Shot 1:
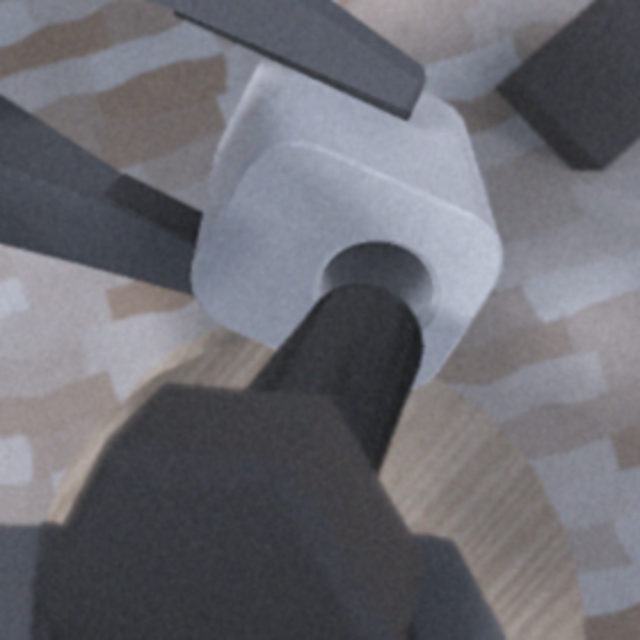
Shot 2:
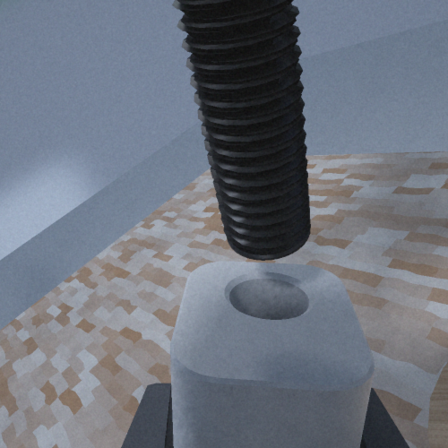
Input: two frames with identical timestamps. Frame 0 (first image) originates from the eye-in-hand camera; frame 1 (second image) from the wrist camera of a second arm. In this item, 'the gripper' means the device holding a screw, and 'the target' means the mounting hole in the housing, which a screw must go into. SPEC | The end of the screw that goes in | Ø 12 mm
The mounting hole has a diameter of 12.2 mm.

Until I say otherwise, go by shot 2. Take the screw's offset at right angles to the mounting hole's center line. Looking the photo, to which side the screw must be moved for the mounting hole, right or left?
Right

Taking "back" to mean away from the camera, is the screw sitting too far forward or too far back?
too far forward

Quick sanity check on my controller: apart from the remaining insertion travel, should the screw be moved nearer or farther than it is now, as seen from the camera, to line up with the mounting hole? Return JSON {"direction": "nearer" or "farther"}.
{"direction": "farther"}

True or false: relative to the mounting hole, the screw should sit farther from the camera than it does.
True

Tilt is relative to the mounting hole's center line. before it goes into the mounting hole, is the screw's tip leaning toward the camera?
no

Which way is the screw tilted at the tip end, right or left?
Right

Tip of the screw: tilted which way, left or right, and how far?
9° to the right
